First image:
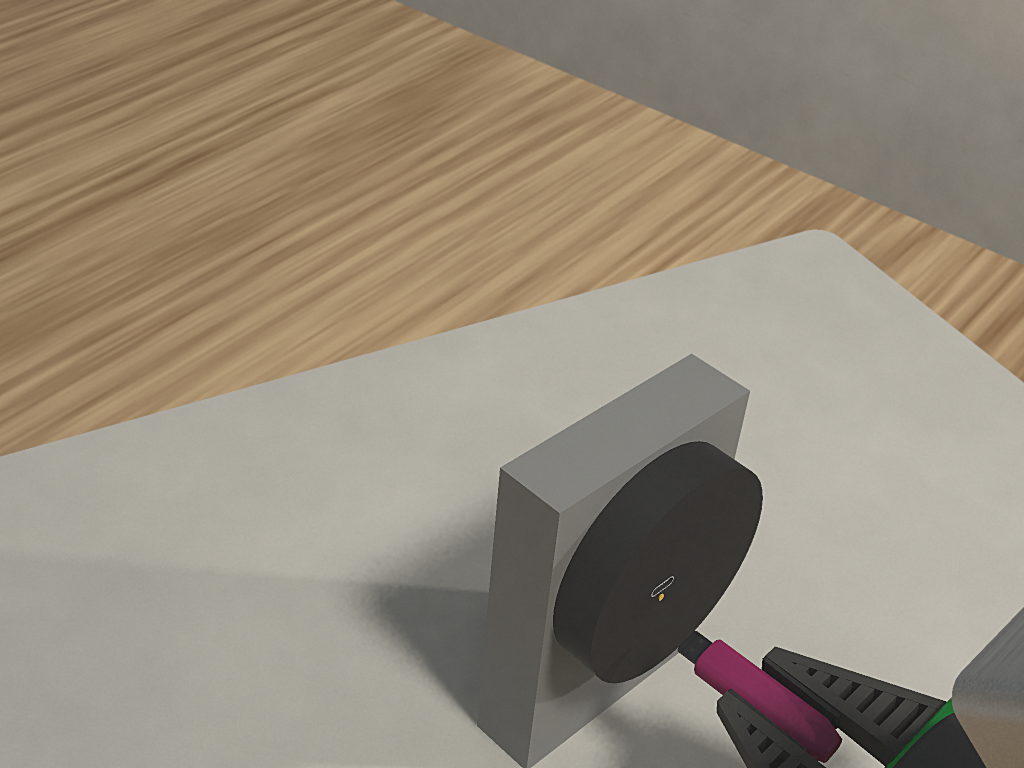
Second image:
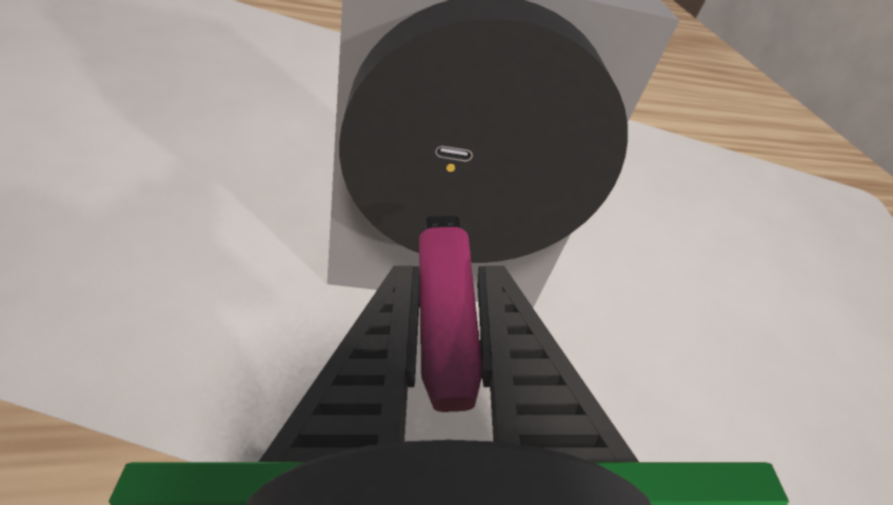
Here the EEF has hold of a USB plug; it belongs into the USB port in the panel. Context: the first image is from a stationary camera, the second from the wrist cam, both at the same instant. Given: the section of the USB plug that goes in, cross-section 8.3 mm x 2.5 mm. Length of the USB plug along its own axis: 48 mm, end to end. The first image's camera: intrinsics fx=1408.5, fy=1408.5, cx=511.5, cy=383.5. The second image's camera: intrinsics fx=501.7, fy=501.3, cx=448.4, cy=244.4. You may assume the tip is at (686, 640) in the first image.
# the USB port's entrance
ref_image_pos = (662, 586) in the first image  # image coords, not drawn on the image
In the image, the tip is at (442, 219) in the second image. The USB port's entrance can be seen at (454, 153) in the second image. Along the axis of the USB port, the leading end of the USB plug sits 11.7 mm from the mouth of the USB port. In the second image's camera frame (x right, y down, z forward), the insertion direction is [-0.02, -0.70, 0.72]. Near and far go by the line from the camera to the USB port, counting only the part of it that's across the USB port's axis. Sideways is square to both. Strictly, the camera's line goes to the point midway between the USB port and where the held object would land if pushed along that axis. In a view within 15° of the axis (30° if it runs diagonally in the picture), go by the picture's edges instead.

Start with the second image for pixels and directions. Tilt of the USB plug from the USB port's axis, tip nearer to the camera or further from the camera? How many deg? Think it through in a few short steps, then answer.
Tip at (442, 219)
30 mm back along its center line: (448, 319)
If it were straight, that would be at (443, 317)
The difference has a component of 2.5 px further from the camera
At about 3.05 px/mm, that's 2.5 / 3.05 = 0.8 mm
Its tail end leans asin(0.8 / 30) = 2° that way, so its tip points nearer to the camera
So: 2° nearer

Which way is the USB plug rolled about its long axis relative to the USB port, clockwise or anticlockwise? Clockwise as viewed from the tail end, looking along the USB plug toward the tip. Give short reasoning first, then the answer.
Across its tip, its midline runs from (425, 219) to (459, 218)
Matched to the USB port, that would run from (425, 217) to (458, 220)
So it's rolled about 12° anticlockwise
So: Anticlockwise

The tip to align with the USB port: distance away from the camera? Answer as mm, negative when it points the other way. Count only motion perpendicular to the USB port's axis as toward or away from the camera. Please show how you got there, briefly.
The second image: tip at (442, 219), USB port at (454, 153)
The first image: tip at (686, 640), USB port at (662, 586)
Let g be the gap along the axis, d the offset away from the second image's camera, and s the offset to the right in the second image
s ≈ -3.4 mm
In the second image it looks 15.5 mm out along the axis: 0.56 g + 0.83 d + 0.02 s = 15.5
In the first image it looks 14.0 mm out along the axis: 0.93 g + 0.34 d + 0.16 s = 14.0
Solving: g = 11.7 mm, d = 10.9 mm
So: -10.9

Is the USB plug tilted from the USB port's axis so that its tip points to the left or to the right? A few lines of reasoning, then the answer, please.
Tip at (442, 219)
30 mm back along its center line: (448, 319)
If it were straight, that would be at (443, 317)
The difference has a component of 4.8 px to the right
At about 4.96 px/mm, that's 4.8 / 4.96 = 1.0 mm
Its tail end leans asin(1.0 / 30) = 2° that way, so its tip points to the left
So: Left

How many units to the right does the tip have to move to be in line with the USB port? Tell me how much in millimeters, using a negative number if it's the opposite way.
+3.4
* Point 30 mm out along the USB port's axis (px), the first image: (748, 651)
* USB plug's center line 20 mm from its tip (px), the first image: (745, 684)
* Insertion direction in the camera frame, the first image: [-0.69, -0.49, 0.53]
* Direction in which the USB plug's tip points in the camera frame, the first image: [-0.72, -0.49, 0.49]
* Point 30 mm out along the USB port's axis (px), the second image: (458, 237)
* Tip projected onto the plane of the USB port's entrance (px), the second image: (441, 189)
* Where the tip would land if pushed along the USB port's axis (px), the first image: (654, 616)

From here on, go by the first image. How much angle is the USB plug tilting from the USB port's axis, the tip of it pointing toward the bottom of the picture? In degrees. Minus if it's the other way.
+1

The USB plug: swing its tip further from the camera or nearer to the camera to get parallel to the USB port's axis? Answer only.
Further

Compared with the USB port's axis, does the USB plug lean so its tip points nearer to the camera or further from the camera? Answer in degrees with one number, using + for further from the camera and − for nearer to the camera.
-2
